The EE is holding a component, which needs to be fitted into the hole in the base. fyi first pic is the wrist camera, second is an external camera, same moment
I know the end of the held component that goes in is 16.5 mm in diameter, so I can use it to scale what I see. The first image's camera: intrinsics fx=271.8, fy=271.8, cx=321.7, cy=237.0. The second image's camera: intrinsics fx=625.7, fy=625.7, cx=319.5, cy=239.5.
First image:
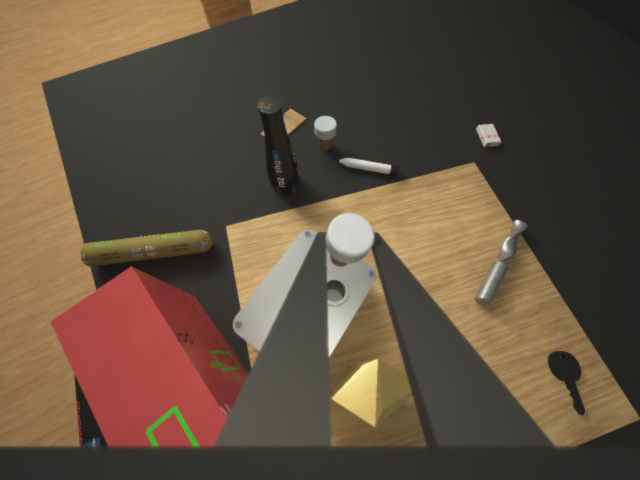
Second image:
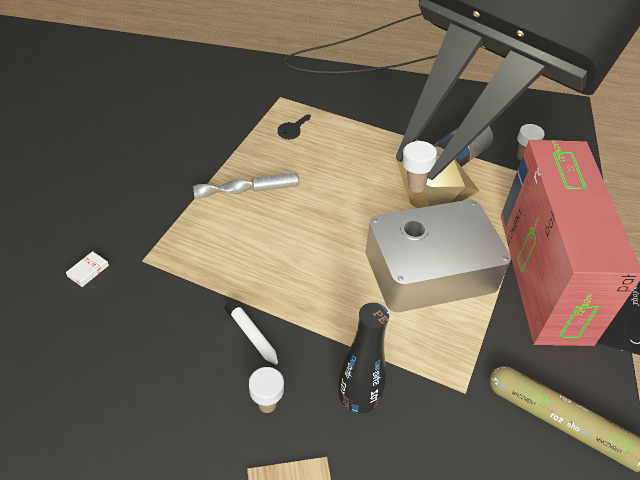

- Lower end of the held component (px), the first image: (340, 256)
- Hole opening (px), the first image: (334, 290)
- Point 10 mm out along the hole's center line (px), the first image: (334, 287)
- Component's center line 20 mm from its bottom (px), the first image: (346, 243)
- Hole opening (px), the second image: (414, 228)
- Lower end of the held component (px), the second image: (416, 187)
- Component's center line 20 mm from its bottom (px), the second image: (418, 165)
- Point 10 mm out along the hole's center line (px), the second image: (416, 220)
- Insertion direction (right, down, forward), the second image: [-0.04, 0.66, 0.75]
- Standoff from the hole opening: 52 mm
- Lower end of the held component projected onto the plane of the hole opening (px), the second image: (406, 234)
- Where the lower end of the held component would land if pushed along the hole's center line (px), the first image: (335, 279)
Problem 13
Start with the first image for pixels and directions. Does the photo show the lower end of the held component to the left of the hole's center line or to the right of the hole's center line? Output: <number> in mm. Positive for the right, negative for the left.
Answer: 1
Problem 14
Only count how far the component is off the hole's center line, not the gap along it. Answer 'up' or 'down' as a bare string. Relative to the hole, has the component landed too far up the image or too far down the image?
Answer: up
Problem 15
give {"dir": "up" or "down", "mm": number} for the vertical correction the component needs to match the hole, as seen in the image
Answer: {"dir": "down", "mm": 9}
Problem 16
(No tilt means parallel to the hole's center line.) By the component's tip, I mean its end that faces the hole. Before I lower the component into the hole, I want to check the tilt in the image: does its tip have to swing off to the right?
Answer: Yes
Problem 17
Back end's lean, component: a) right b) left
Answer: a
